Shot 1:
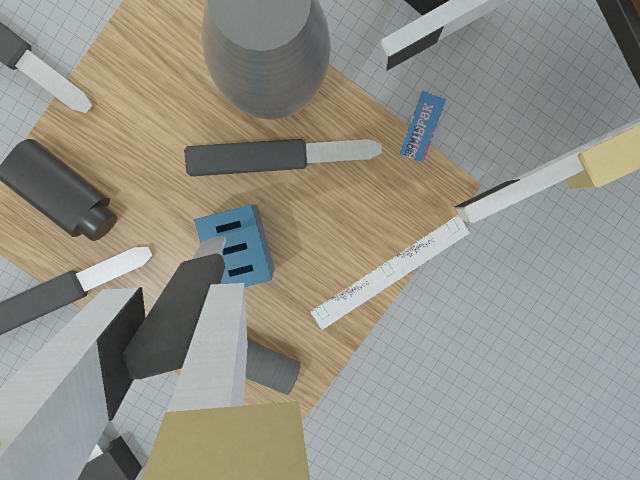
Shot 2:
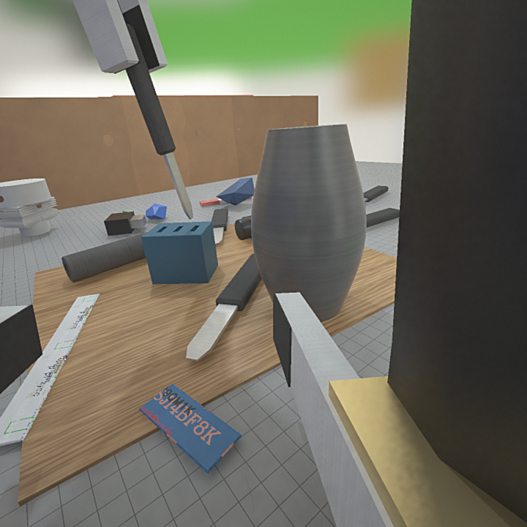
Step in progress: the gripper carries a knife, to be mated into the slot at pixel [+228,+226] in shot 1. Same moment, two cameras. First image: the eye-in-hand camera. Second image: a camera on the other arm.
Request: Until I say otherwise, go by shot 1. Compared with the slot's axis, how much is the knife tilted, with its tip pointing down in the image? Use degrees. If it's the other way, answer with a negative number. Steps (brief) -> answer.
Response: Tip at [215, 238]
50 mm back along its center line: [202, 265]
If it were straight, that would be at [193, 246]
The difference has a component of 19.3 px down in the image
At about 2.3 px/mm, that's 19.3 / 2.3 = 8.4 mm
Its tail end leans asin(8.4 / 50) = 10° that way, so its tip points up in the image
Final answer: -10
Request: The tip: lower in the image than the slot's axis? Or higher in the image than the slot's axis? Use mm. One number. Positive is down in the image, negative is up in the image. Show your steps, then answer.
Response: Tip at [215, 238], slot at [228, 226]
Gap along the axis ≈ 5.7 mm
Pushed straight in, it lands at [217, 237]
Its miss has a component of 10.4 px down in the image
Scale that way ≈ 1.75 px/mm
Offset = 10.4 / 1.75 = 5.9 mm
Final answer: 5.9
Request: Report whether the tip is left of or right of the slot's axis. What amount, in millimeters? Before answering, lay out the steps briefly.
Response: Tip at [215, 238], slot at [228, 226]
Gap along the axis ≈ 5.7 mm
Pushed straight in, it lands at [217, 237]
Its miss has a component of 11.4 px left
Scale that way ≈ 1.77 px/mm
Offset = 11.4 / 1.77 = 6.4 mm
Final answer: left, 6.4 mm
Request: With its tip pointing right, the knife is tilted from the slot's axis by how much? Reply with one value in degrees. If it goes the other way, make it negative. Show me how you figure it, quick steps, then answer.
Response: Tip at [215, 238]
50 mm back along its center line: [202, 265]
If it were straight, that would be at [193, 246]
The difference has a component of 8.6 px right
At about 2.34 px/mm, that's 8.6 / 2.34 = 3.7 mm
Its tail end leans asin(3.7 / 50) = 4° that way, so its tip points left
Final answer: -4
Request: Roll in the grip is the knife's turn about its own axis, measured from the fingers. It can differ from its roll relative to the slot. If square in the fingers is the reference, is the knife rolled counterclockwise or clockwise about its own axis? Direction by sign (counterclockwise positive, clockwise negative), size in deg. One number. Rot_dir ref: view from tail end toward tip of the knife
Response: 12
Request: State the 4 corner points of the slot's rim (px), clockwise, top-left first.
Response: [215, 226], [239, 220], [241, 227], [217, 233]
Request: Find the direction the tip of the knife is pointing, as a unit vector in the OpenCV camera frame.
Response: [-0.12, -0.25, 0.96]
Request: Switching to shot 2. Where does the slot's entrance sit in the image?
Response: [194, 228]
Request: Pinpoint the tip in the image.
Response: [191, 218]
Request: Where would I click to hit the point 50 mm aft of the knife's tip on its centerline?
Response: [167, 152]
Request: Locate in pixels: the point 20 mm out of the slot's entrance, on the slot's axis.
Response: [190, 202]
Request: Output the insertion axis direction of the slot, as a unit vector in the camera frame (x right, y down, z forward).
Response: [0.07, 0.91, 0.41]
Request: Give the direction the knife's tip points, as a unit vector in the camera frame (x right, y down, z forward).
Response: [0.25, 0.88, 0.41]
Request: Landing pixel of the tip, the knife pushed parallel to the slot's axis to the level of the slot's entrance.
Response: [192, 225]
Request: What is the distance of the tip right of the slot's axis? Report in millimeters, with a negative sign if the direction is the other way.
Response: -1.3
